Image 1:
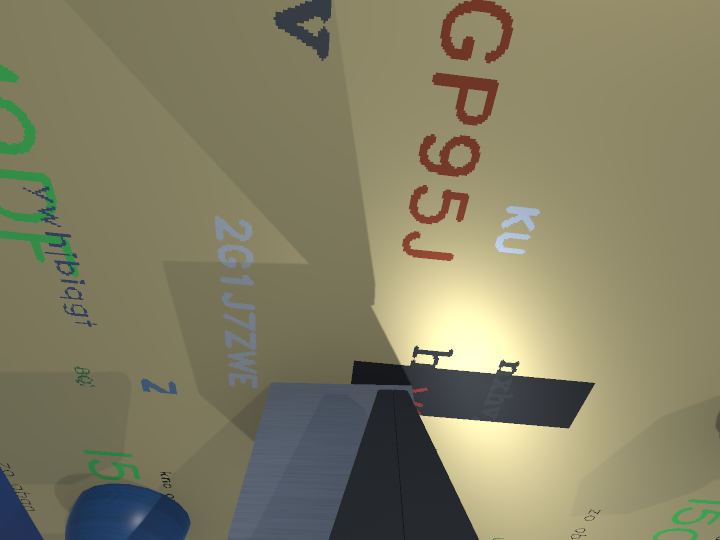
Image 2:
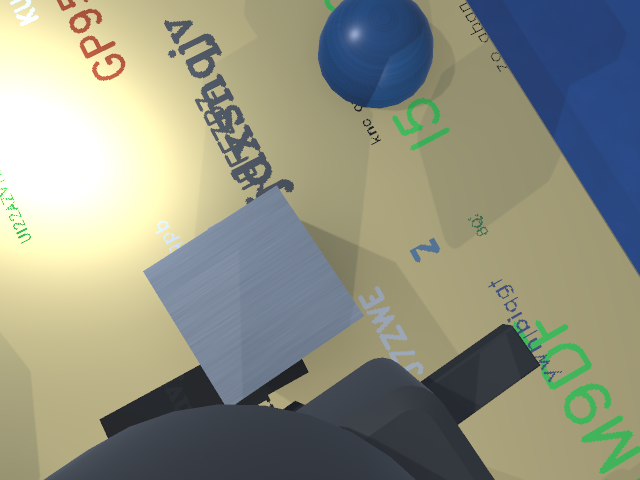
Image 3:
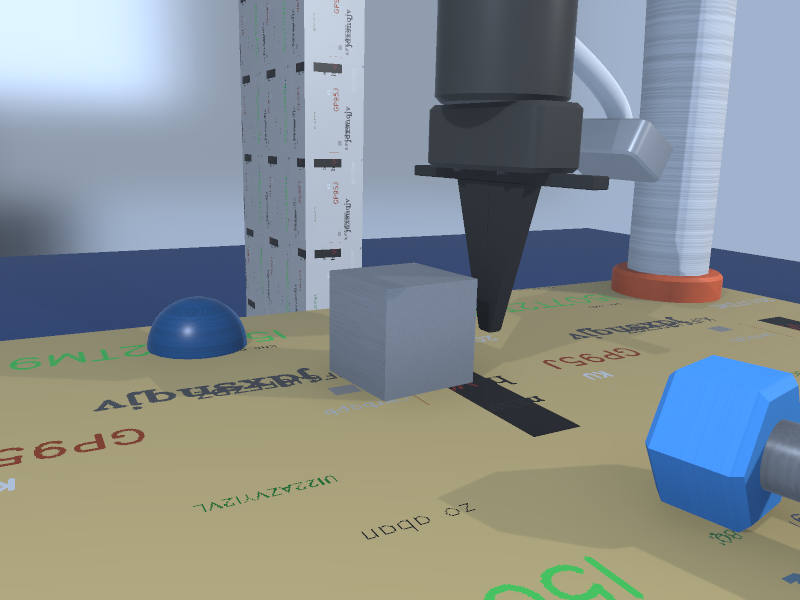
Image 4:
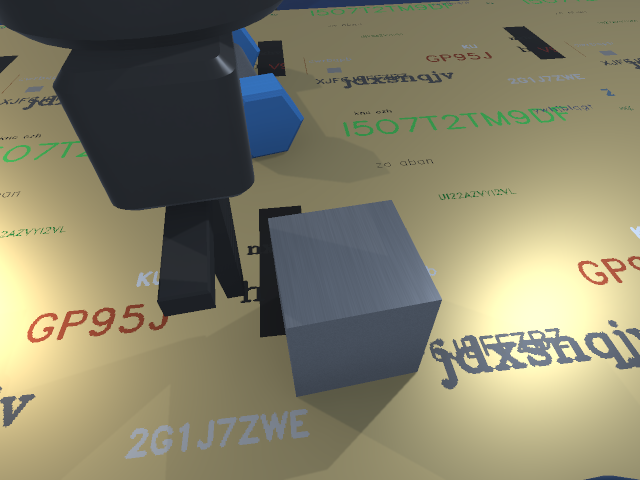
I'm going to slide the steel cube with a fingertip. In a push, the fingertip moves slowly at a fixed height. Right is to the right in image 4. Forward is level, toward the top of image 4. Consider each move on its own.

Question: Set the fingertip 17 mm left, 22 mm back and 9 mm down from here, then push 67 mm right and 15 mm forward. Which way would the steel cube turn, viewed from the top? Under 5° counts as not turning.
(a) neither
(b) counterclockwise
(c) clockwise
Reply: a

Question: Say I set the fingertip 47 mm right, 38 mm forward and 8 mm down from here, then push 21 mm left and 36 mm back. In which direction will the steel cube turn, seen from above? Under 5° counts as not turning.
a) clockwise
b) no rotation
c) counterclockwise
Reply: c

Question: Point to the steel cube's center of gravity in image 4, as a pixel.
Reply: [344, 297]

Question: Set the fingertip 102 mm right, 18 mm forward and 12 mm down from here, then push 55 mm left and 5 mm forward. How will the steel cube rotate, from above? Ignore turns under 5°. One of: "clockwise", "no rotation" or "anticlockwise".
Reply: anticlockwise

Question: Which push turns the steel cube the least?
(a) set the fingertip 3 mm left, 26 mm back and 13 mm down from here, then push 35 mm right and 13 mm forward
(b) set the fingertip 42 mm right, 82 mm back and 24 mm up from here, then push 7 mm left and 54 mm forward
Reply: (a)

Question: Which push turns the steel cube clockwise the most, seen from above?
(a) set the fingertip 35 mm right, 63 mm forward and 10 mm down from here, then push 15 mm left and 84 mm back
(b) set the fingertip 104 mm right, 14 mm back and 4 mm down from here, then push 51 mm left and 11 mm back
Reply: (b)

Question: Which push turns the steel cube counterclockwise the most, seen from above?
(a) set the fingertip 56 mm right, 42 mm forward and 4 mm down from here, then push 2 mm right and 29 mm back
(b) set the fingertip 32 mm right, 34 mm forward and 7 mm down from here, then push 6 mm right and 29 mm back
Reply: (b)

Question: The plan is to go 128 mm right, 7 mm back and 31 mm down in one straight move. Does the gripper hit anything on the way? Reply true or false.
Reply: true

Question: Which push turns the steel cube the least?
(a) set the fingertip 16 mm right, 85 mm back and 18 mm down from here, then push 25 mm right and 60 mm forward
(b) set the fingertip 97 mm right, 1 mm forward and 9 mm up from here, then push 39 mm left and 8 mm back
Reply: (b)

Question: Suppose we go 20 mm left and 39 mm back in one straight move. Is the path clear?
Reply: Yes

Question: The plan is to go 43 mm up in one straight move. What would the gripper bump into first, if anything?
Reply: Nothing
